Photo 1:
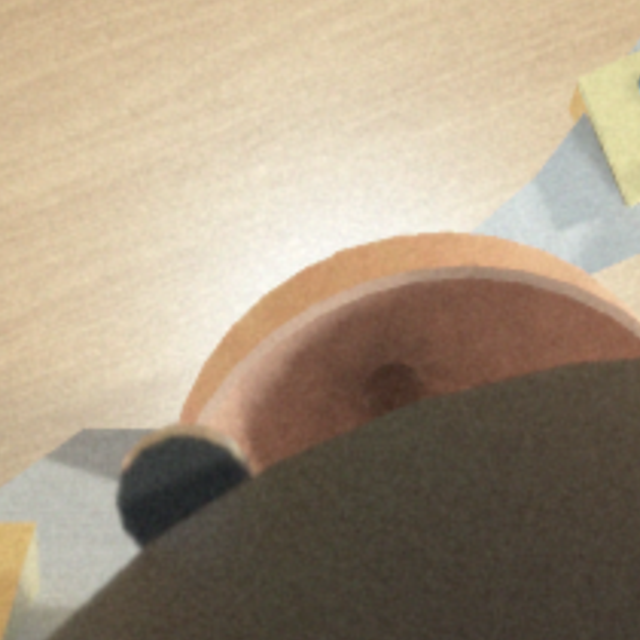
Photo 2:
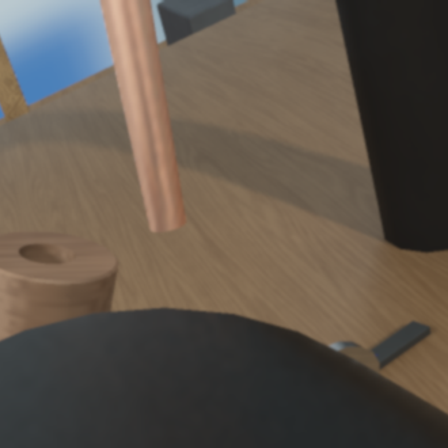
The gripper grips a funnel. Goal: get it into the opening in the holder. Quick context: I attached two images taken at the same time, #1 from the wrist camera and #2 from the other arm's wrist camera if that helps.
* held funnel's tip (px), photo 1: (348, 271)
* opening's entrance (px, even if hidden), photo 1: (506, 399)
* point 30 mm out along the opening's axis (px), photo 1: (551, 391)
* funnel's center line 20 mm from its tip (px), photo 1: (365, 315)
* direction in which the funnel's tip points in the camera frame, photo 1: [-0.03, -0.35, 0.94]
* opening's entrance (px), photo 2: (47, 253)
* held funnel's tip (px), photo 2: (168, 225)
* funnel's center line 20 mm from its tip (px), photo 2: (144, 101)
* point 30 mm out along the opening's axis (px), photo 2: (72, 28)
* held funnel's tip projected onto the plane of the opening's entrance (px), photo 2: (166, 231)
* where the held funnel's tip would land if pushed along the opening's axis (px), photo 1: (348, 272)
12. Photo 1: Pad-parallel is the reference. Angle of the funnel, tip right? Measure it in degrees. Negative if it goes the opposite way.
0
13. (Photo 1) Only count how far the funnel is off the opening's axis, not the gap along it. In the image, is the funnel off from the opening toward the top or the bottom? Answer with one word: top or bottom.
top
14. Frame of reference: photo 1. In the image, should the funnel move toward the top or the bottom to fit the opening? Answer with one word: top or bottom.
bottom
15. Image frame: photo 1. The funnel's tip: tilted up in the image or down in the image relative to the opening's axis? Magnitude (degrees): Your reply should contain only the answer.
20° up
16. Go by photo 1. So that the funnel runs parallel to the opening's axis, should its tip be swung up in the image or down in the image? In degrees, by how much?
20° down
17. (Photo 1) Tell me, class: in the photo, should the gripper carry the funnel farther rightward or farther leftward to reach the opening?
It should carry it farther rightward.
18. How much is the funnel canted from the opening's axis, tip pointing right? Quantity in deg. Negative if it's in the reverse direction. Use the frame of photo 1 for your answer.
-3
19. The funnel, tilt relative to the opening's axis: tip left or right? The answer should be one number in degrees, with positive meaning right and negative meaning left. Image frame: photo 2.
20
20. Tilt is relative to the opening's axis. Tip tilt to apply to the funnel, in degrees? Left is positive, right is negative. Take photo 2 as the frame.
+20°
